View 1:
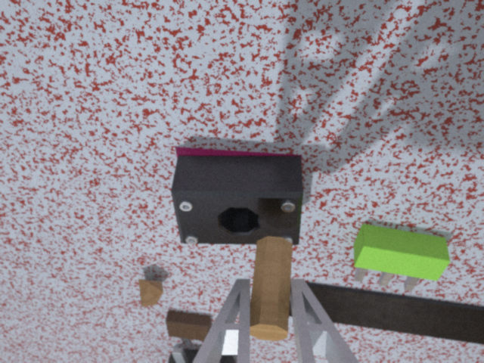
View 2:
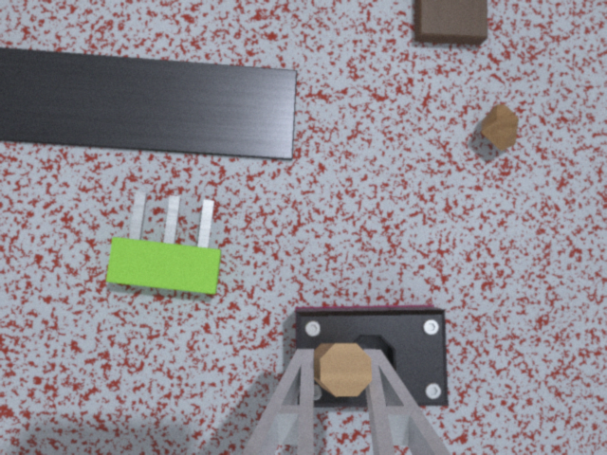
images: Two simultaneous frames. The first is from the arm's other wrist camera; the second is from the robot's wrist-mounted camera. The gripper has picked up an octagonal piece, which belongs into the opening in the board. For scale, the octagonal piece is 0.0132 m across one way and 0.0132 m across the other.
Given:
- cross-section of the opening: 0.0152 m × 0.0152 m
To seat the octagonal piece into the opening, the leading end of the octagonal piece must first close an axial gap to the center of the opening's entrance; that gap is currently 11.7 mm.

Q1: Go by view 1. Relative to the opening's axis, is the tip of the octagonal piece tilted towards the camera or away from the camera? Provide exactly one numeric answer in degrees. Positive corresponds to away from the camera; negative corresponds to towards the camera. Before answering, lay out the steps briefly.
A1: If it were straight, the octagonal piece would be seen about 52° from end-on
It's seen about 58° from end-on
Its rear end leans 58 - 52 = 6° away from the camera, so its tip points towards the camera
Answer: -6
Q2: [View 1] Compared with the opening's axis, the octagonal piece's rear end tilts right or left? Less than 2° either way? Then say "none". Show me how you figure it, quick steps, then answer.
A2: Tip at (274, 246)
30 mm back along its center line: (268, 322)
If it were straight, that would be at (275, 318)
The difference has a component of 6.4 px left
At about 3.01 px/mm, that's 6.4 / 3.01 = 2.1 mm
Its rear end leans asin(2.1 / 30) = 4° that way, so its tip points right
Answer: Left
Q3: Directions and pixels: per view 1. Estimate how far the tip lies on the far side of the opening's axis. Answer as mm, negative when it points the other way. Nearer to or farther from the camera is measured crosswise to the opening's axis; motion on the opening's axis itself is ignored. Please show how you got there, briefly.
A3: Tip at (274, 246), opening at (239, 221)
Gap along the axis ≈ 11.7 mm
Pushed straight in, it lands at (274, 222)
Its miss has a component of 0.2 px towards the camera
Scale that way ≈ 1.66 px/mm
Offset = 0.2 / 1.66 = 0.1 mm
Answer: -0.1
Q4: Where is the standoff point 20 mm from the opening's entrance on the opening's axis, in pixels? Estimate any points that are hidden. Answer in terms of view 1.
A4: (236, 263)
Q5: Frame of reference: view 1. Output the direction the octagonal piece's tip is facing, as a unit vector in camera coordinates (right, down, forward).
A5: [0.12, -0.77, 0.63]
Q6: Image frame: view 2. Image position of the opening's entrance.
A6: (370, 360)
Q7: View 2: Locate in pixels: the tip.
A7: (330, 365)
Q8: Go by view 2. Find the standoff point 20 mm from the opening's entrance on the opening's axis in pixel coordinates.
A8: (378, 369)
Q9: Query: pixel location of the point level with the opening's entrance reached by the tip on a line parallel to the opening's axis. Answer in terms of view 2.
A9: (328, 359)
